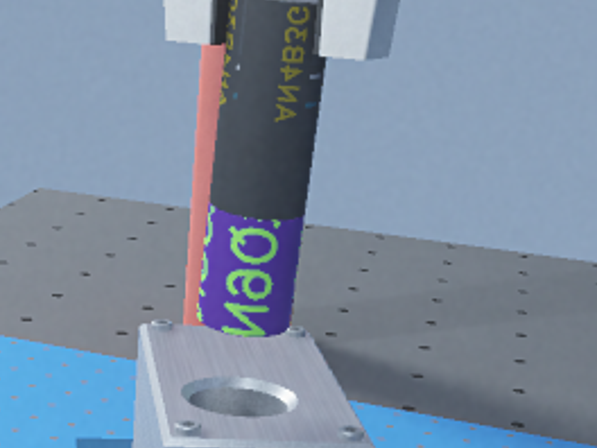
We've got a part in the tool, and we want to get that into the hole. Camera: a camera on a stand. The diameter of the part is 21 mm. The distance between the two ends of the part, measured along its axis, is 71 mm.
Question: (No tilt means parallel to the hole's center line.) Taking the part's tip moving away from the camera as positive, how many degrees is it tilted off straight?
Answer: 3.2°
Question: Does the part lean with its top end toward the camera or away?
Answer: toward
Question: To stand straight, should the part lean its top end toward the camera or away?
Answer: away
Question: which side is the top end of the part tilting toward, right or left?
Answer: right
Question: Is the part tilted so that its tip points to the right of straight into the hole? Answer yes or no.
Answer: no
